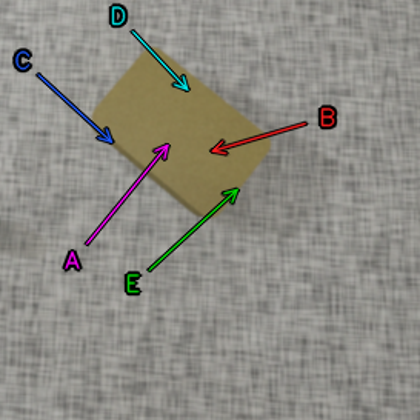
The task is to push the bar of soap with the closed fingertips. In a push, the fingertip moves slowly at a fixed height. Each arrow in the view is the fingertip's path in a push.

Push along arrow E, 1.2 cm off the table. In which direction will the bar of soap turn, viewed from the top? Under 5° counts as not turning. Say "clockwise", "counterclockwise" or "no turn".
counterclockwise
